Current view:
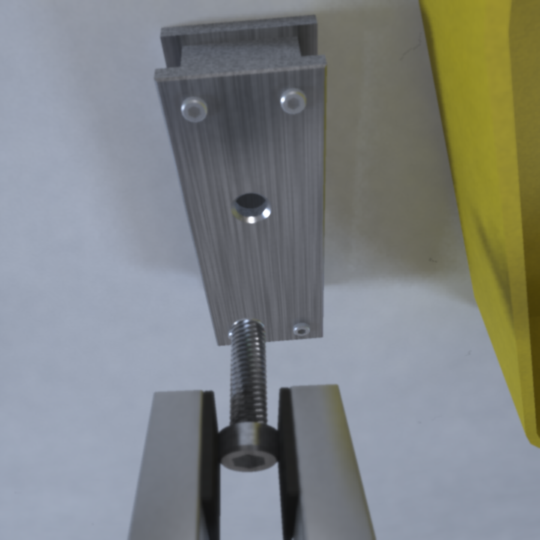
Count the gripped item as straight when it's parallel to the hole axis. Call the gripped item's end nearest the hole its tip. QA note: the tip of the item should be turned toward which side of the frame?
Left

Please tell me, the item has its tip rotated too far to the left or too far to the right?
Too far to the right.

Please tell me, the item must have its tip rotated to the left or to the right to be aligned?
To the left.

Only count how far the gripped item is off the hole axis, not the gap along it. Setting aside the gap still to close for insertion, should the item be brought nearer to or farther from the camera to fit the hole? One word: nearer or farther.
nearer

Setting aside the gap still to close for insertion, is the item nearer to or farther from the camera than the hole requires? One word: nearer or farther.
farther

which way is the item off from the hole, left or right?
left

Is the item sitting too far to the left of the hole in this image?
Yes

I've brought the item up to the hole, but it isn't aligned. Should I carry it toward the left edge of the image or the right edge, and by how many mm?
The right edge, 1.4 mm
